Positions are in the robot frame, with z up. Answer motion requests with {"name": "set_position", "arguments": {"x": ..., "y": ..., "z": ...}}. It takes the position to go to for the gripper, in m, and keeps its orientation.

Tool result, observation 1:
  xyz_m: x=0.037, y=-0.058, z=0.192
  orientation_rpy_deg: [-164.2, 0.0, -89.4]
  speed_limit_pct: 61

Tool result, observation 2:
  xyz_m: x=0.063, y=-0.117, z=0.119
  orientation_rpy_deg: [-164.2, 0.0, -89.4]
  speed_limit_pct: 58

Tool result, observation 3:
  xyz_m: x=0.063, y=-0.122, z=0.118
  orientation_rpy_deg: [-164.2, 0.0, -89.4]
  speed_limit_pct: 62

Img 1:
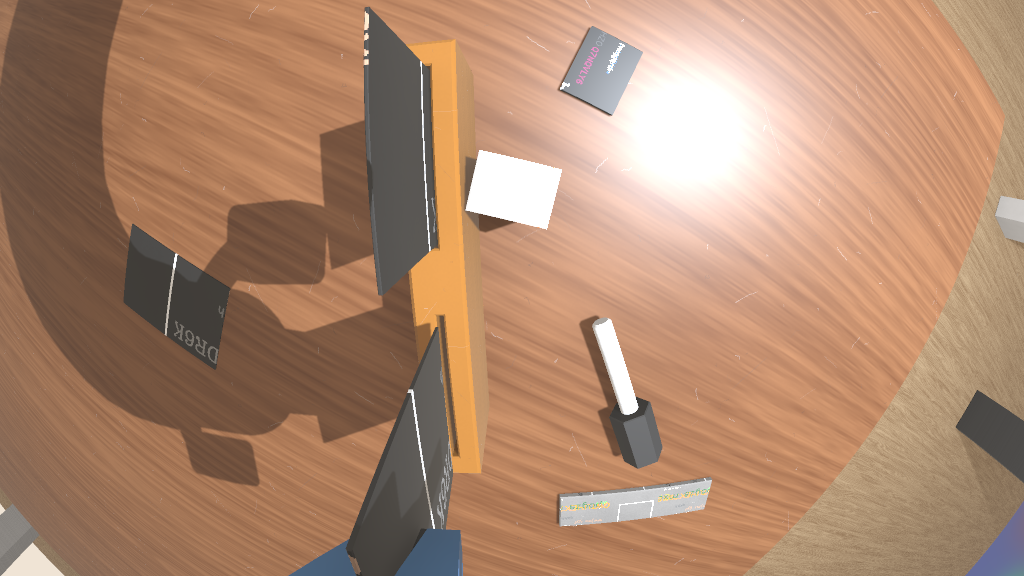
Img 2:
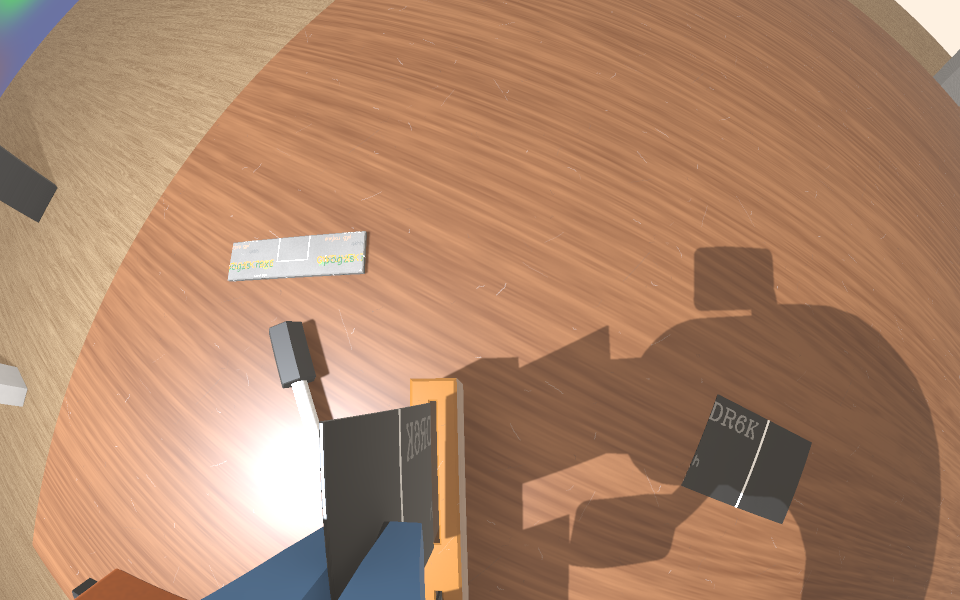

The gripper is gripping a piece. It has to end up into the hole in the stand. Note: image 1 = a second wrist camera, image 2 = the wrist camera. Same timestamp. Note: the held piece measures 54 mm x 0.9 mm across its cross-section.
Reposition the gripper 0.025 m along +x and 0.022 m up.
{"name": "set_position", "arguments": {"x": 0.088, "y": -0.122, "z": 0.140}}
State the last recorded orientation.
[-164.2, 0.0, -89.4]
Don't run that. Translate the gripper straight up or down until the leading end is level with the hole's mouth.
{"name": "set_position", "arguments": {"x": 0.063, "y": -0.122, "z": 0.109}}
